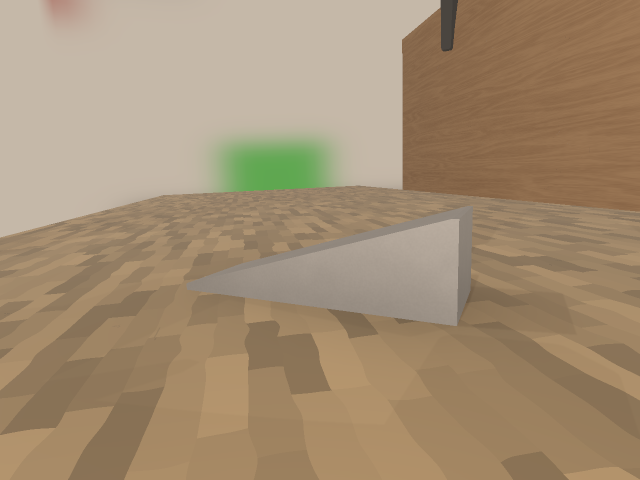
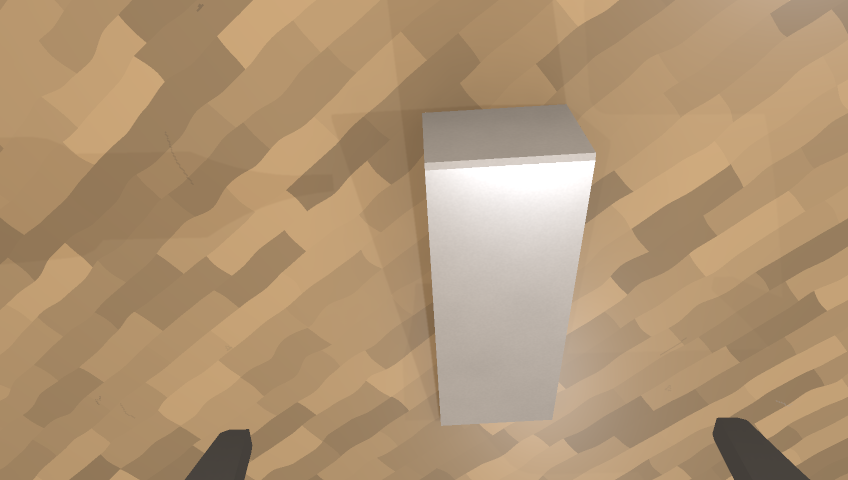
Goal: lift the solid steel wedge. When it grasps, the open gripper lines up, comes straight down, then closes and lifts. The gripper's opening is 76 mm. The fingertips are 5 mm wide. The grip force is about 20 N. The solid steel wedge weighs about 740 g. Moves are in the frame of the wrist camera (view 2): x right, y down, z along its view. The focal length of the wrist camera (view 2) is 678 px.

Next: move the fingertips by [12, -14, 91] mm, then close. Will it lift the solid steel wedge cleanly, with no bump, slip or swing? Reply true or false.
true

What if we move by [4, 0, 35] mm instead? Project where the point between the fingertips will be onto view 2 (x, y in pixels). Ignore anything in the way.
[486, 385]

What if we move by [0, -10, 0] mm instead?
[483, 370]

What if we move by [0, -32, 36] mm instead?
[468, 234]
